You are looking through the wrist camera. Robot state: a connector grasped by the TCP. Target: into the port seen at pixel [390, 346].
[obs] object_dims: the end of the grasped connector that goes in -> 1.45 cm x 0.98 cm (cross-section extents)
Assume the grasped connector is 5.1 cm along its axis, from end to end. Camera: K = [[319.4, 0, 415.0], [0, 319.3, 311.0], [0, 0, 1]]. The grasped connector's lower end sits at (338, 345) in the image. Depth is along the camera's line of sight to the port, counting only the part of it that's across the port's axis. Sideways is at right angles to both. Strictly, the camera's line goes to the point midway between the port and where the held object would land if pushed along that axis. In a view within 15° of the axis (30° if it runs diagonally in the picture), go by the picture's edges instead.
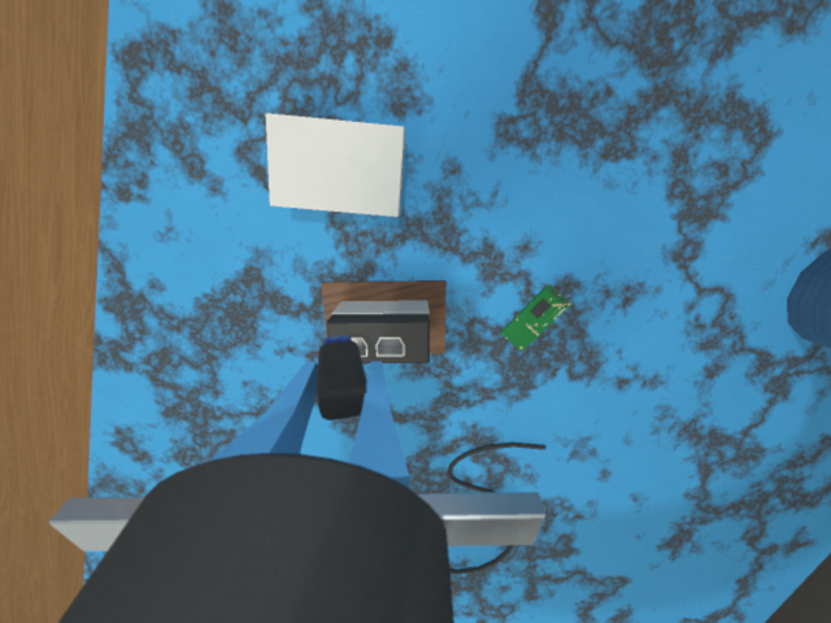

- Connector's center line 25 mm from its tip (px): (340, 368)
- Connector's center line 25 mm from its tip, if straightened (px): (324, 369)
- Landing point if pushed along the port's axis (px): (349, 326)

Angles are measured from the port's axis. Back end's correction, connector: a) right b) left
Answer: b

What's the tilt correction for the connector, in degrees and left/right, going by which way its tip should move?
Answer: 14° right

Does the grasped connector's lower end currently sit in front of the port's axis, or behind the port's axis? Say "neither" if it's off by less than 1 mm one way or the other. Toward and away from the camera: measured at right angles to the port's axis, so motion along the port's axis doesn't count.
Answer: In front

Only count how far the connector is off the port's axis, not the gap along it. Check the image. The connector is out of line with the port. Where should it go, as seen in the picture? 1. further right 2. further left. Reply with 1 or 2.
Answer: 1

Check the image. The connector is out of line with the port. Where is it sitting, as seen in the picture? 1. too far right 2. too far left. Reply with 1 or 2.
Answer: 2

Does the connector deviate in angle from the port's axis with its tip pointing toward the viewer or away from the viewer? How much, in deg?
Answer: 5° away
